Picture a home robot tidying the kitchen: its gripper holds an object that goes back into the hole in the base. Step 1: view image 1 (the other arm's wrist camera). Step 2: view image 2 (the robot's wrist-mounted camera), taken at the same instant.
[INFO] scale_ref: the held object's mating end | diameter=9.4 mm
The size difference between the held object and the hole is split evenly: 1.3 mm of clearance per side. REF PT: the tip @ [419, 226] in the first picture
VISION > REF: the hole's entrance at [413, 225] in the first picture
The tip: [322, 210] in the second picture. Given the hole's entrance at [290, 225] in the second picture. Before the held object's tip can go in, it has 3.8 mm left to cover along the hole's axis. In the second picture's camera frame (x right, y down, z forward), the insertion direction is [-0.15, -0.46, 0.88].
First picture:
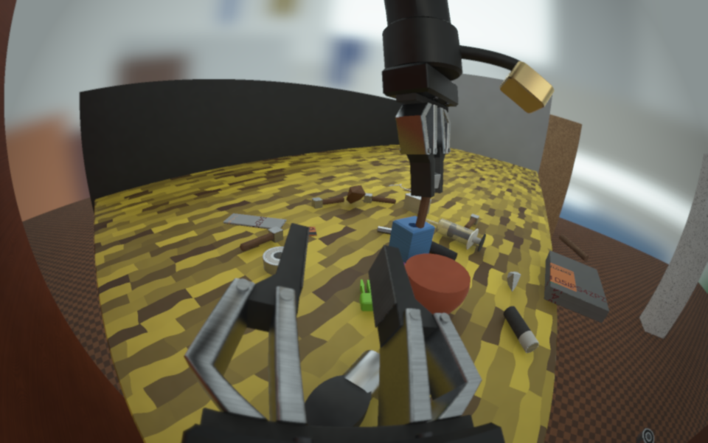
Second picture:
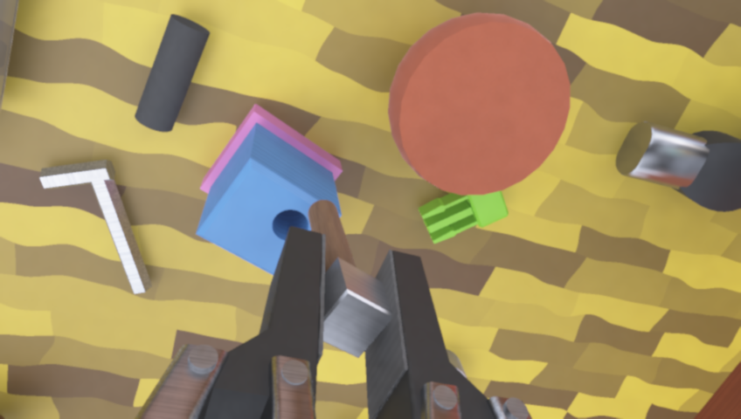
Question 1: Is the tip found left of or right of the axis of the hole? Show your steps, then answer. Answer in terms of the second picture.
Tip at [322, 210], hole at [290, 225]
Gap along the axis ≈ 3.8 mm
Pushed straight in, it lands at [321, 205]
Its miss has a component of 32.5 px right
Scale that way ≈ 3.08 px/mm
Offset = 32.5 / 3.08 = 10.6 mm
Answer: right
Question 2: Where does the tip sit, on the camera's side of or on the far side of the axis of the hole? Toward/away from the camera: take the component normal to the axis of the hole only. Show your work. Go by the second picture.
The second picture: tip at [322, 210], hole at [290, 225]
The first picture: tip at [419, 226], hole at [413, 225]
Let g be the gap along the axis, d the offset away from the second picture's camera, and s the offset to the right in the second picture
s ≈ 10.6 mm
In the second picture it looks -4.4 mm out along the axis: 0.48 g + 0.88 d - 0.06 s = -4.4
In the first picture it looks -0.7 mm out along the axis: 0.92 g + 0.01 d - 0.39 s = -0.7
Solving: g = 3.8 mm, d = -6.4 mm
Answer: camera's side
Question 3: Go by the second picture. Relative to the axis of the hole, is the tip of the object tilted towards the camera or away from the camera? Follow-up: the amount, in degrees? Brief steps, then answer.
Tip at [322, 210]
50 mm back along its center line: [347, 303]
If it were straight, that would be at [336, 307]
The difference has a component of 2.8 px towards the camera
At about 3.44 px/mm, that's 2.8 / 3.44 = 0.8 mm
Its rear end leans asin(0.8 / 50) = 1° that way, so its tip points away from the camera
Answer: away, 1 deg
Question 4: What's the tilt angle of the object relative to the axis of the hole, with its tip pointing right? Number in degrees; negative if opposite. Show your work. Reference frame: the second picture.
Tip at [322, 210]
50 mm back along its center line: [347, 303]
If it were straight, that would be at [336, 307]
The difference has a component of 11.3 px right
At about 4.29 px/mm, that's 11.3 / 4.29 = 2.6 mm
Its rear end leans asin(2.6 / 50) = 3° that way, so its tip points left
Answer: -3
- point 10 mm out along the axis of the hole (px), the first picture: [415, 216]
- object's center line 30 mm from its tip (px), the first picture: [425, 200]
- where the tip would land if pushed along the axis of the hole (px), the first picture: [418, 230]
